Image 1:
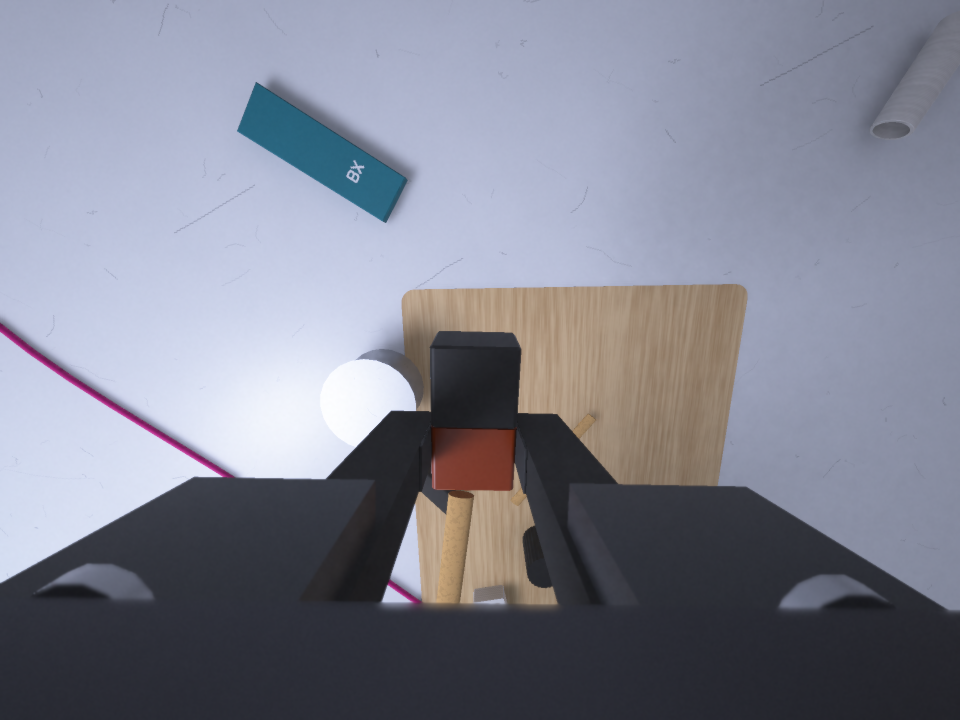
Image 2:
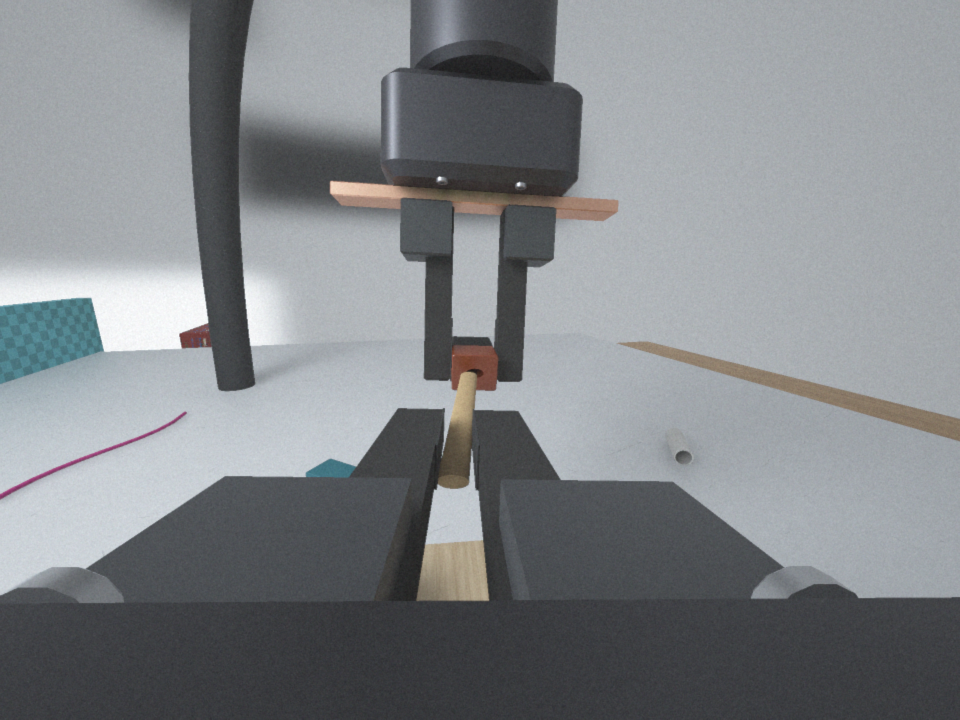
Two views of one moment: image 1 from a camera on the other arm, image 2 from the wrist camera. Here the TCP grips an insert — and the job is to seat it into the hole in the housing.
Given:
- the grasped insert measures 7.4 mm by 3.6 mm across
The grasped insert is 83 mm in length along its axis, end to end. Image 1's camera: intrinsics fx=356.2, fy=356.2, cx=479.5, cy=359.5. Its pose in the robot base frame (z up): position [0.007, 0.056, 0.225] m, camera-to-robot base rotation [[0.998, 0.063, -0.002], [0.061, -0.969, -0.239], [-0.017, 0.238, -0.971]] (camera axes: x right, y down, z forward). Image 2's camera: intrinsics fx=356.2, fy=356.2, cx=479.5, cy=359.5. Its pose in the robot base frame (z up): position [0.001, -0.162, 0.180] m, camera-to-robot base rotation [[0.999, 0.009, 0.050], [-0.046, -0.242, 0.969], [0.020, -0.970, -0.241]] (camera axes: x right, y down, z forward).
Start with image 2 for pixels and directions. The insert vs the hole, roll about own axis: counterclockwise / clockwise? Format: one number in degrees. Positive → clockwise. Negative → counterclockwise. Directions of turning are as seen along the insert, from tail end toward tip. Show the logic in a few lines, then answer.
Across its tip, its midline runs from [460, 375] to [476, 376]
Matched to the hole, that would run from [460, 375] to [476, 376]
So it's rolled about 0°
So: 0
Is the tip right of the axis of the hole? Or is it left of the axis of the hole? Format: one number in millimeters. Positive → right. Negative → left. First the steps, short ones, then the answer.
Tip at [468, 375], hole at [474, 373]
Gap along the axis ≈ 6.9 mm
Pushed straight in, it lands at [468, 370]
Its miss has a component of 6.1 px left
Scale that way ≈ 2.12 px/mm
Offset = 6.1 / 2.12 = 2.9 mm
So: -2.9
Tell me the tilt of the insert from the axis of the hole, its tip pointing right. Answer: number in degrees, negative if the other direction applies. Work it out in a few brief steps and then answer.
Tip at [468, 375]
50 mm back along its center line: [462, 421]
If it were straight, that would be at [476, 427]
The difference has a component of 13.5 px left
At about 3.16 px/mm, that's 13.5 / 3.16 = 4.3 mm
Its tail end leans asin(4.3 / 50) = 5° that way, so its tip points right
So: 5
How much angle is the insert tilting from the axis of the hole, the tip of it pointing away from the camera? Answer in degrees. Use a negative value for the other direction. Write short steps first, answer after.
Tip at [468, 375]
50 mm back along its center line: [462, 421]
If it were straight, that would be at [476, 427]
The difference has a component of 8.5 px towards the camera
At about 2.85 px/mm, that's 8.5 / 2.85 = 3.0 mm
Its tail end leans asin(3.0 / 50) = 3° that way, so its tip points away from the camera
So: 3
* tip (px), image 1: [461, 494]
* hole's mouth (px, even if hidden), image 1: [473, 471]
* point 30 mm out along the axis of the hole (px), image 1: [471, 555]
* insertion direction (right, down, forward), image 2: [-0.08, -0.29, 0.95]
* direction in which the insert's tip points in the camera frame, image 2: [0.01, -0.24, 0.97]
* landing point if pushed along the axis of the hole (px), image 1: [461, 473]
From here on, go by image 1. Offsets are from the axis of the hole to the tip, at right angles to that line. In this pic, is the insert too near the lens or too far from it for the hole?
Too near
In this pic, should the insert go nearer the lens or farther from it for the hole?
Farther
